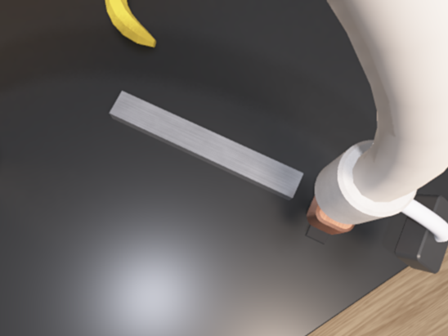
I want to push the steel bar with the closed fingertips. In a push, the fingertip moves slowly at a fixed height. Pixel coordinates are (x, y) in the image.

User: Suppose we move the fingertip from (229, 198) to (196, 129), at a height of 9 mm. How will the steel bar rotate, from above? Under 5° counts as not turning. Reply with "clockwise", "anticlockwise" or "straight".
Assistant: straight

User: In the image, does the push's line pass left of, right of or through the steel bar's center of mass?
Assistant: Through it

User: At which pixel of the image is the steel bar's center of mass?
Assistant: (204, 144)

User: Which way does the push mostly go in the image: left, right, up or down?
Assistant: up
